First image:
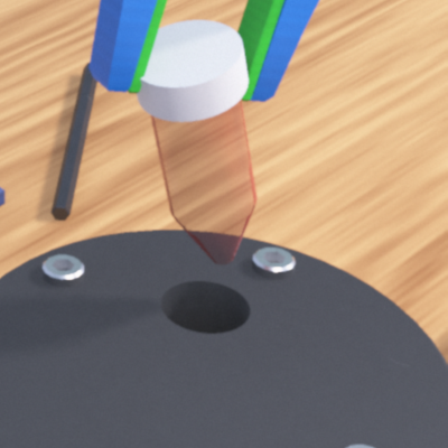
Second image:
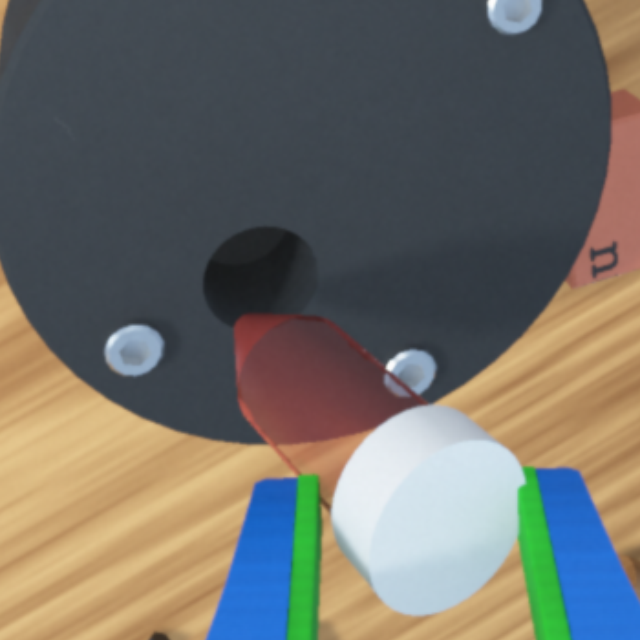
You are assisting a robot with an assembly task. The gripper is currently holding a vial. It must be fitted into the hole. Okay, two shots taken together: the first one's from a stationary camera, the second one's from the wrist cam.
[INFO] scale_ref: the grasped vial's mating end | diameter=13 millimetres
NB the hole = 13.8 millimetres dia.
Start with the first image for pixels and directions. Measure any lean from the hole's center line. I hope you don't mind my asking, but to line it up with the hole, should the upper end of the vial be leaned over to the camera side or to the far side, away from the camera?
Far side
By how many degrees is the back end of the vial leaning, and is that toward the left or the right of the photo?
12.0°, toward the left.
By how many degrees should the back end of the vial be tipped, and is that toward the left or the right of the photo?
12.0°, toward the right.
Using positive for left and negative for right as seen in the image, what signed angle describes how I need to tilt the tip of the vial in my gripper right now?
12.0°
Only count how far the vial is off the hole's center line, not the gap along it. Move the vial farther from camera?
No
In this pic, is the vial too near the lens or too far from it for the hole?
Too far
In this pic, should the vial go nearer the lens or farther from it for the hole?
Nearer
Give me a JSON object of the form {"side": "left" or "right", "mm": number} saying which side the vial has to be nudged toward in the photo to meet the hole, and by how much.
{"side": "left", "mm": 1.9}
